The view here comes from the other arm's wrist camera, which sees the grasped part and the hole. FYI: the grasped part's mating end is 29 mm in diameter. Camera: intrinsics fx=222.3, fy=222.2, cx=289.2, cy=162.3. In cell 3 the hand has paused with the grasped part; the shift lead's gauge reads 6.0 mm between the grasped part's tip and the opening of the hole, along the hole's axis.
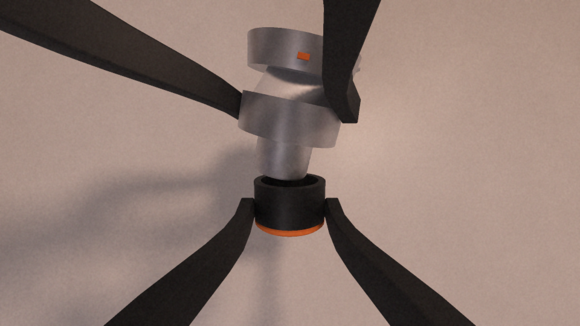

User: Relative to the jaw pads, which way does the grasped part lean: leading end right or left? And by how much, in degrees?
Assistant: Left, 13°
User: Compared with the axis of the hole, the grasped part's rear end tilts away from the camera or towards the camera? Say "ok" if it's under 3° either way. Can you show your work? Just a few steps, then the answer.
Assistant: If it were straight, the grasped part would be seen about 79° from end-on
It's seen about 72° from end-on
Its rear end leans 79 - 72 = 7° towards the camera, so its leading end points away from the camera
So: Towards
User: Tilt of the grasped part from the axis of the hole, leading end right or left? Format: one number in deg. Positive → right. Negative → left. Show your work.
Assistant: Leading end at (279, 170)
50 mm back along its center line: (299, 73)
If it were straight, that would be at (278, 73)
The difference has a component of 20.3 px right
At about 2.03 px/mm, that's 20.3 / 2.03 = 10.0 mm
Its rear end leans asin(10.0 / 50) = 12° that way, so its leading end points left
So: -12
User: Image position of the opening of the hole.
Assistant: (289, 179)
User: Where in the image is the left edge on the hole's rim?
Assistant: (261, 179)
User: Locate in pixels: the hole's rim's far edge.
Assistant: (289, 173)
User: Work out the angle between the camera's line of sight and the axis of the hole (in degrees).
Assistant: 76°
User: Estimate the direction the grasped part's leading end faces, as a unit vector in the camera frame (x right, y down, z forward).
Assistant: [-0.20, 0.94, 0.26]
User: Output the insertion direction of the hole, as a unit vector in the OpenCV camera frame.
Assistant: [0.00, 0.99, 0.16]
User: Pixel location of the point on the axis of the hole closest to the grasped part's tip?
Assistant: (289, 169)
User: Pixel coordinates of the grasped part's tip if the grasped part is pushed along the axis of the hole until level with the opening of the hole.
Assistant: (279, 181)
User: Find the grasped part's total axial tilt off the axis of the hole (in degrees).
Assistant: 13°
